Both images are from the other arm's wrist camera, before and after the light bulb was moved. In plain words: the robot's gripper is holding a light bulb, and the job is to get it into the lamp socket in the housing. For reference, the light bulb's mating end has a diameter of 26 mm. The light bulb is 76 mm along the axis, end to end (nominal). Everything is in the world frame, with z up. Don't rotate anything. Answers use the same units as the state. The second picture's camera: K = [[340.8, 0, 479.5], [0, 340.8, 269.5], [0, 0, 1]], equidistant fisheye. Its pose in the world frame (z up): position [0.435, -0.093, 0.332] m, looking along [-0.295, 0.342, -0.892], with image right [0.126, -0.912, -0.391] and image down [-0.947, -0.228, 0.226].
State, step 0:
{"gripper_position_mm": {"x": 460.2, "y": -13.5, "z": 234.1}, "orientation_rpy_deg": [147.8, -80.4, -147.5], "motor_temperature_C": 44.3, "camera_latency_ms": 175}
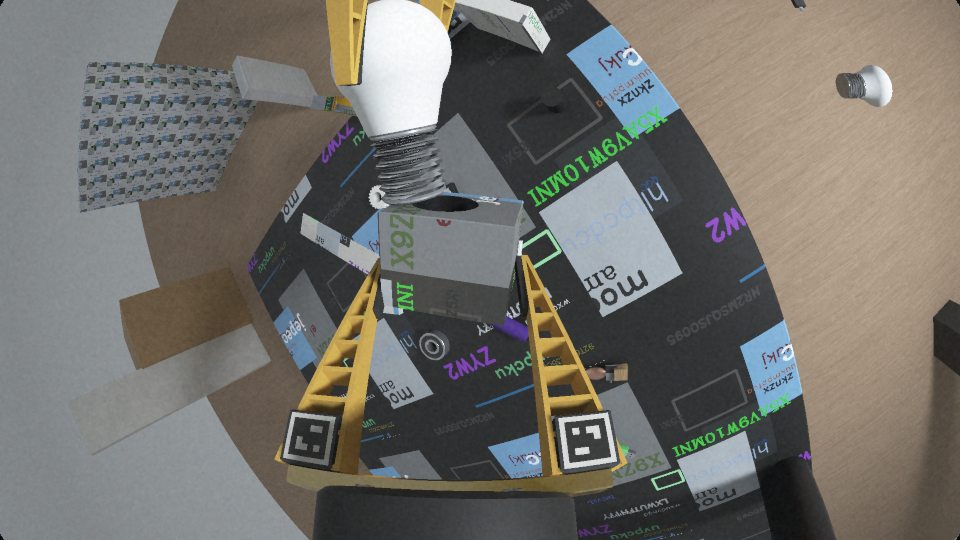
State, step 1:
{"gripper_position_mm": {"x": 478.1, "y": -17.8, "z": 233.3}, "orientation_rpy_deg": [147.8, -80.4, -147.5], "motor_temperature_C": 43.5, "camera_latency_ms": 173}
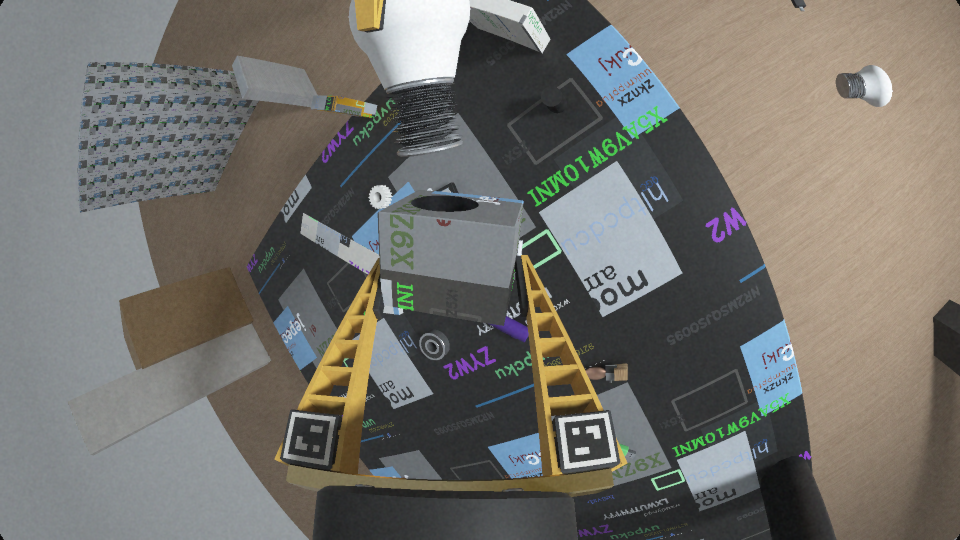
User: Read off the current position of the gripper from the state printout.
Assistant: {"x": 478.1, "y": -17.8, "z": 233.3}

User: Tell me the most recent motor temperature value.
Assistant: 43.5 C

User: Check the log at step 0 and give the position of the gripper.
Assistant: {"x": 460.2, "y": -13.5, "z": 234.1}

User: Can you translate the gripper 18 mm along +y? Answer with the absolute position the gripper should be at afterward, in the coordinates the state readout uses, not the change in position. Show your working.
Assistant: Now at {"x": 478.1, "y": -17.8, "z": 233.3}
Move by {"x": 0.0, "y": 18.0, "z": 0.0}
x: 478.1 + 0.0 = 478.1
y: -17.8 + 18.0 = 0.2
z: 233.3 + 0.0 = 233.3
Answer: {"x": 478.1, "y": 0.2, "z": 233.3}
